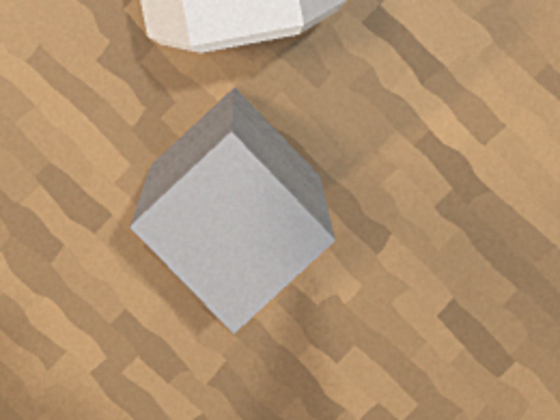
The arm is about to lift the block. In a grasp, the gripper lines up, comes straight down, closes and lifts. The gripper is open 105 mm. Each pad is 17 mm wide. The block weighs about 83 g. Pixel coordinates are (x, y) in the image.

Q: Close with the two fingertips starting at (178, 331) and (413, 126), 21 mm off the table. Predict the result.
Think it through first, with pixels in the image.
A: Way in: clear.
The fingers overlap it by 29 mm from their tips.
Width at the pads: 41 mm
Once gripped, the pads press on it head-on.
Weight: about 83 g
Center of mass: (234, 198), 21 mm horizontally from the middle of where it's gripped
The pads can hold that.
Answer: It's held firmly, and lifts cleanly.
